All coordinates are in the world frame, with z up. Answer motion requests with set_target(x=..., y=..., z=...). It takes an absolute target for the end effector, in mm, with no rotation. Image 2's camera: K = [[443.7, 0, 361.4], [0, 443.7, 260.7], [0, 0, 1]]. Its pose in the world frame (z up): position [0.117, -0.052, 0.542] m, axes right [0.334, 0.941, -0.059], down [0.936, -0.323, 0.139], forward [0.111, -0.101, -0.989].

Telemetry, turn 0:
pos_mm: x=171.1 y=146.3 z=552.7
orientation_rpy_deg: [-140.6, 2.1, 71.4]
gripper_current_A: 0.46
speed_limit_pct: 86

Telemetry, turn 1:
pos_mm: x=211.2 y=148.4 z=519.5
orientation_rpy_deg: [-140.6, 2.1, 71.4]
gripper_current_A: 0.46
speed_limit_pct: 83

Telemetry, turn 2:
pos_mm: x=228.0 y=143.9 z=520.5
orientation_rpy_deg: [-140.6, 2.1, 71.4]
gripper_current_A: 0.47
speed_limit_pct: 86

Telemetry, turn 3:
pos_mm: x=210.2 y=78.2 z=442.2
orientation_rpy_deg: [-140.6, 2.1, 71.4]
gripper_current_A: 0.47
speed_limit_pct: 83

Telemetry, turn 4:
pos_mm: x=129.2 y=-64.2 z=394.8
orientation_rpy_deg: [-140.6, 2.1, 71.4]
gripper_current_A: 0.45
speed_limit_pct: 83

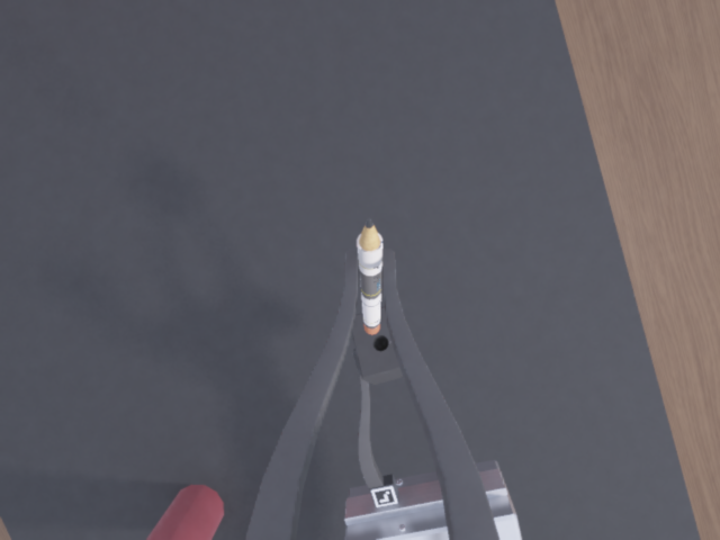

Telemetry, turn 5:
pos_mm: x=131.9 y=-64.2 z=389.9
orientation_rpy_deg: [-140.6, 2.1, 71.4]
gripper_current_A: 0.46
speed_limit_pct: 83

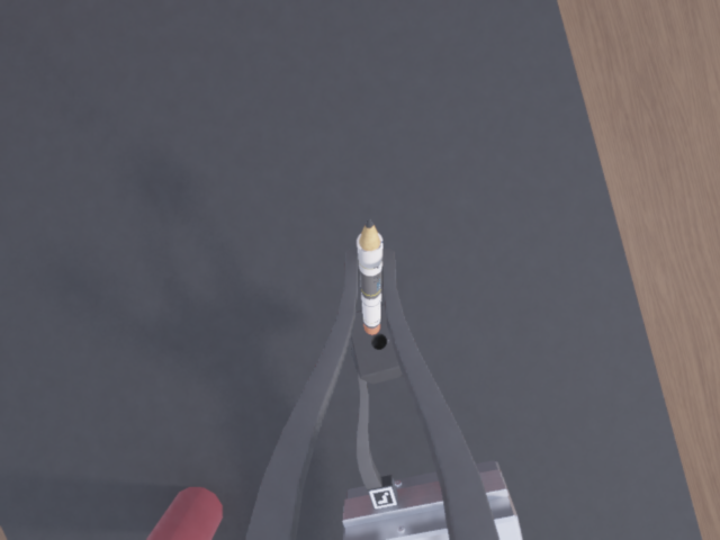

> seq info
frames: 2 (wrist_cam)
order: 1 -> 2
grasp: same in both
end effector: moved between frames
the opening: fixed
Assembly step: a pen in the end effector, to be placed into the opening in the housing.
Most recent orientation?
[-140.6, 2.1, 71.4]
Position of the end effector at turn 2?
x=228.0 y=143.9 z=520.5
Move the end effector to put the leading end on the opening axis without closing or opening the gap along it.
set_target(x=133.7, y=-66.3, z=390.9)
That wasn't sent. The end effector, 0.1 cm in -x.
set_target(x=130.9, y=-64.2, z=389.9)
